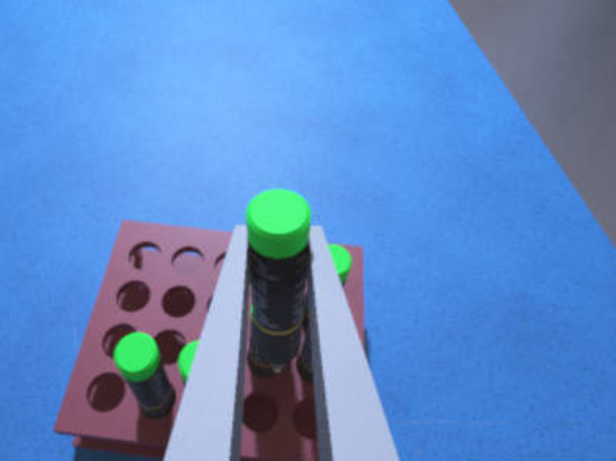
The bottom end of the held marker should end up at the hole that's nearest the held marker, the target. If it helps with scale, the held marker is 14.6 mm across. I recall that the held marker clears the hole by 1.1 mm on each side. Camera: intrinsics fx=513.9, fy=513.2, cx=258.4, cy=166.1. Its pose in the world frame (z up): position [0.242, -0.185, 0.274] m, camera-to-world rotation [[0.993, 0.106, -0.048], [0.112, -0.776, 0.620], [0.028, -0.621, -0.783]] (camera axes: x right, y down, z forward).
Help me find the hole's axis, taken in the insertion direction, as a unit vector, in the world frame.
[0.00, 0.00, -1.00]

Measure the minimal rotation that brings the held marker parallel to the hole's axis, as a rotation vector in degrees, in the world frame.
[5, 4, 0]

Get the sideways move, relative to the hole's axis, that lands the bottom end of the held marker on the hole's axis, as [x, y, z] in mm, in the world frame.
[-4.5, -1.5, 0.0]

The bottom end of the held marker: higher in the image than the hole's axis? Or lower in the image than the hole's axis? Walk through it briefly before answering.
Leading end at (277, 370), hole at (259, 411)
Gap along the axis ≈ 53.5 mm
Pushed straight in, it lands at (270, 408)
Its miss has a component of 2.5 px toward the top of the picture
Scale that way ≈ 2.52 px/mm
Offset = 2.5 / 2.52 = 1.0 mm
Answer: higher

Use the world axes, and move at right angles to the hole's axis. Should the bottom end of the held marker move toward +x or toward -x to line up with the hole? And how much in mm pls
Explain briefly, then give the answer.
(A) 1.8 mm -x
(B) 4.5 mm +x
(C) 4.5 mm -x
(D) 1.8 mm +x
Move to the right ≈ -4.7 mm, along [0.99, 0.11, 0.00]
Move toward the bottom of the picture ≈ 1.0 mm, along [0.11, -0.99, 0.00]
x: -4.7 × 0.99 + 1.0 × 0.11 = -4.5 mm
Answer: C

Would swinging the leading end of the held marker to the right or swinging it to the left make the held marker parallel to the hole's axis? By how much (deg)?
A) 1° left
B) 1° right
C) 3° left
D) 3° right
C

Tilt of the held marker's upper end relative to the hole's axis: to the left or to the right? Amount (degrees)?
left, 3°

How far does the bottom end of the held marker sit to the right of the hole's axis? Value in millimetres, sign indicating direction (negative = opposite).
4.7

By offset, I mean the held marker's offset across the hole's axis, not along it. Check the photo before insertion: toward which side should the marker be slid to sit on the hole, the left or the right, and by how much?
The left, 4.7 mm

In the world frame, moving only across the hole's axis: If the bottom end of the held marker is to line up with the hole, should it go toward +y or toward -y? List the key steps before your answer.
Move to the right ≈ -4.7 mm, along [0.99, 0.11, 0.00]
Move toward the bottom of the picture ≈ 1.0 mm, along [0.11, -0.99, 0.00]
y: -4.7 × 0.11 + 1.0 × -0.99 = -1.5 mm
Answer: -y

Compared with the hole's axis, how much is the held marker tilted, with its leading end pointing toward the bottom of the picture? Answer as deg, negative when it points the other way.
5

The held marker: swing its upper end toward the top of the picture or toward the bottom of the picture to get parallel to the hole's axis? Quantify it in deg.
down, 5°
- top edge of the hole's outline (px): (259, 390)
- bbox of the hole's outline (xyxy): [240, 390, 279, 432]
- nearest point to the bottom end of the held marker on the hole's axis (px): (264, 373)
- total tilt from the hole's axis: 6°
